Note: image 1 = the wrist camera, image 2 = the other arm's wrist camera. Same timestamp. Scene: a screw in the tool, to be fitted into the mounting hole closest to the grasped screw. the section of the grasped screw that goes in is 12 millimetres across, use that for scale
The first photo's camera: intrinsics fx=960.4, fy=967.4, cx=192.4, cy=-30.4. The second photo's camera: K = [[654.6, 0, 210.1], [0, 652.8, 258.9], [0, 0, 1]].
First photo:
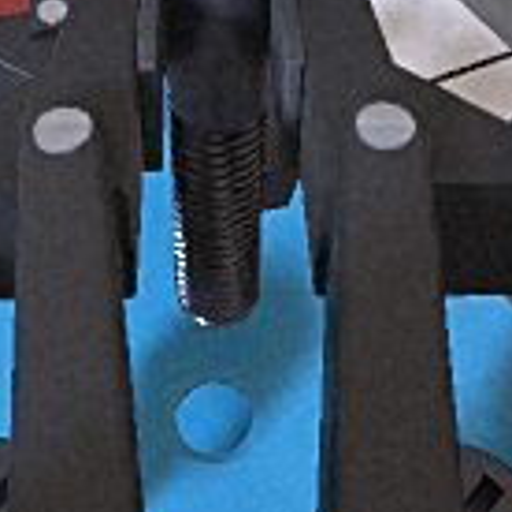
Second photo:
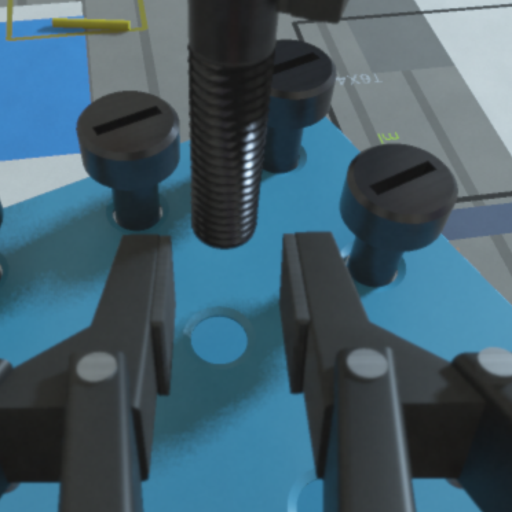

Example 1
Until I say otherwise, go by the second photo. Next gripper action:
Shift the screw 1.9 mm toward the camera. Then guide it straight in.
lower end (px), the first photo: (217, 292)
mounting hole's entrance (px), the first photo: (214, 414)
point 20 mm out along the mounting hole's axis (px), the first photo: (213, 345)
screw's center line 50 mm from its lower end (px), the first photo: (217, 19)
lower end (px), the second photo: (223, 225)
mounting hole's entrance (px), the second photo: (219, 336)
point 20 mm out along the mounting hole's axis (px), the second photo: (222, 285)
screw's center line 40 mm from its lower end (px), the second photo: (232, 29)
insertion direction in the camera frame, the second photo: [-0.02, 0.60, 0.80]
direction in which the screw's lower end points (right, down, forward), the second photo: [-0.01, 0.60, 0.80]
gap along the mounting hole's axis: 36.2 mm
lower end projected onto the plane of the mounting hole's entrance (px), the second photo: (218, 329)
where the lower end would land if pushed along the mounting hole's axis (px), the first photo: (218, 424)
